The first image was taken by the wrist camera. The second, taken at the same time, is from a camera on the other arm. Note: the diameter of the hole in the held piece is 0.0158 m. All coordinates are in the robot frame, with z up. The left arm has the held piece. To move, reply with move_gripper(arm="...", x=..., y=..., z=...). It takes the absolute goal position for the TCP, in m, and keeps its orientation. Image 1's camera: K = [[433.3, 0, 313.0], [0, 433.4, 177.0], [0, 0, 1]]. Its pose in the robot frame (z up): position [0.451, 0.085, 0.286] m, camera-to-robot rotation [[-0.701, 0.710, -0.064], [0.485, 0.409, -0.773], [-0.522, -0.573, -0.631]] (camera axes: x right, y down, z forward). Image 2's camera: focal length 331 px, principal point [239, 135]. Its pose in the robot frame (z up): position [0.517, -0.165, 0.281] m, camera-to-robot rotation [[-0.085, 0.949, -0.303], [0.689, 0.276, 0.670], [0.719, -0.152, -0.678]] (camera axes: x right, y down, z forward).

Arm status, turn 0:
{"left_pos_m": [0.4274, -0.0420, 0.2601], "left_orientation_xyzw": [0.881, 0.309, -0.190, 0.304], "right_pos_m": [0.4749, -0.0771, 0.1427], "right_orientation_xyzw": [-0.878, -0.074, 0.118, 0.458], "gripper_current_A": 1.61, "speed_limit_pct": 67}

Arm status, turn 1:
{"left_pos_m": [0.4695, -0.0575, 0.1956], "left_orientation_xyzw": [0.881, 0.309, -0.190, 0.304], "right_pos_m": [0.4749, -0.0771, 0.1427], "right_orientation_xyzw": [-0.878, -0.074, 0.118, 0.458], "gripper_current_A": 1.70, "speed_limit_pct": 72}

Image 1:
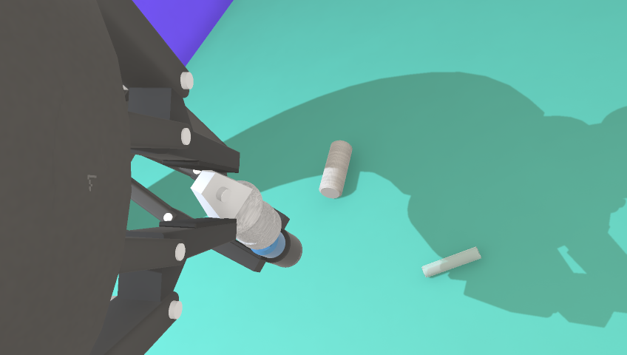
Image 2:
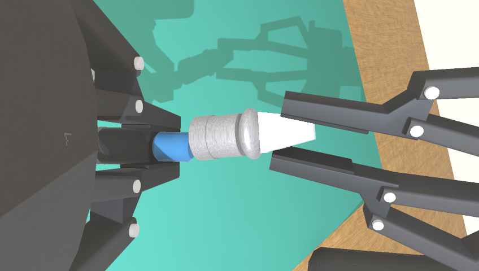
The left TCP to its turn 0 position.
move_gripper(arm="left", x=0.4274, y=-0.0420, z=0.2601)
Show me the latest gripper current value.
1.70 A
